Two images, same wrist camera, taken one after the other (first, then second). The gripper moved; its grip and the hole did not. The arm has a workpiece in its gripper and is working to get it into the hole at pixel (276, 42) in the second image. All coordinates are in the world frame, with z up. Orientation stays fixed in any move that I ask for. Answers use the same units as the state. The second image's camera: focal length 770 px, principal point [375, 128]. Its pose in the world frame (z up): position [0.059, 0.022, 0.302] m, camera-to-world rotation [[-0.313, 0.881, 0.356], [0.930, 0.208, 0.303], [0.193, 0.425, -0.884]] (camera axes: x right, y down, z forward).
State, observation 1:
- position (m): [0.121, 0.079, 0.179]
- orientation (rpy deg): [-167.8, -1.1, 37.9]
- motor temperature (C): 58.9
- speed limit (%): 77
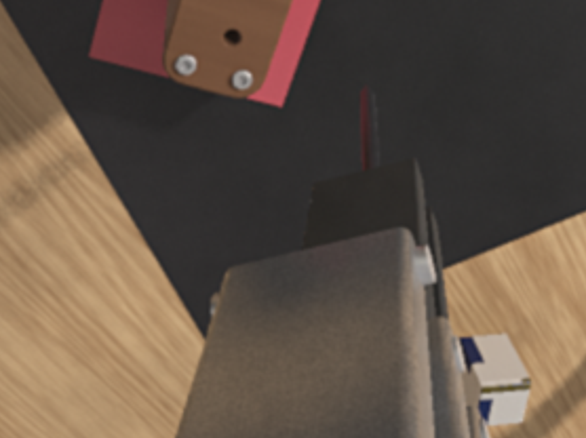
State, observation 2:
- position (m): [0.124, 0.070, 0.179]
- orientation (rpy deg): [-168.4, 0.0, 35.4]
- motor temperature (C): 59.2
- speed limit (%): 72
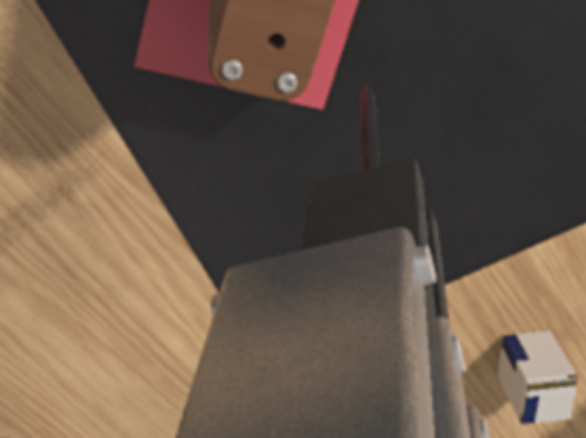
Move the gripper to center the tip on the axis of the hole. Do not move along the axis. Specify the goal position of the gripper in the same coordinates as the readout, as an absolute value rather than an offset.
[0.120, 0.047, 0.179]
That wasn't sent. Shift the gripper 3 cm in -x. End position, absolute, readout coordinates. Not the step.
[0.094, 0.070, 0.179]
